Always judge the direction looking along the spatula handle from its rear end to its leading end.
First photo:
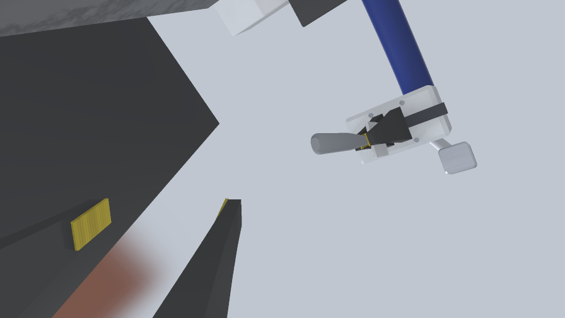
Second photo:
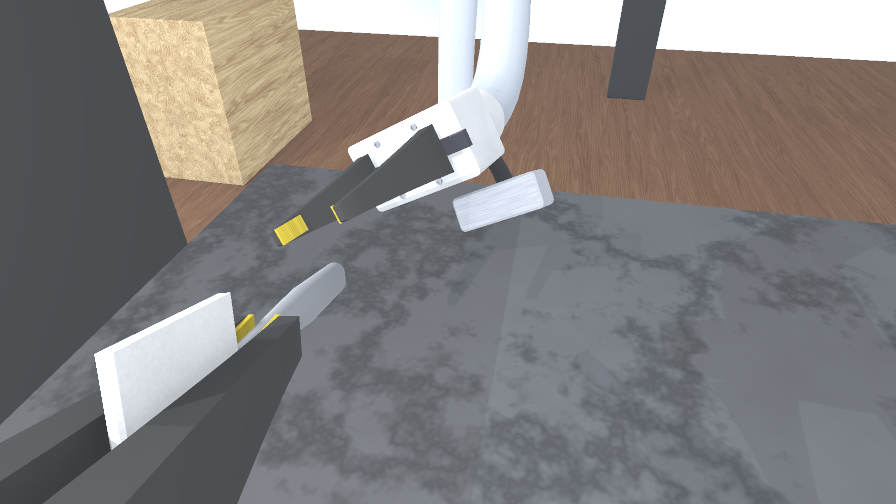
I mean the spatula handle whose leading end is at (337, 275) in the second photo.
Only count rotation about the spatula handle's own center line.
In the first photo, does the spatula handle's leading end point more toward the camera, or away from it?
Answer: toward
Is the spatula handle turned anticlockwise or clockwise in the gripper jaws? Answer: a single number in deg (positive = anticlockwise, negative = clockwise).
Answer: 5
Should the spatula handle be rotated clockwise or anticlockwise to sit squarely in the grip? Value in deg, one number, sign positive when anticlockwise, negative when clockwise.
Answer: -5
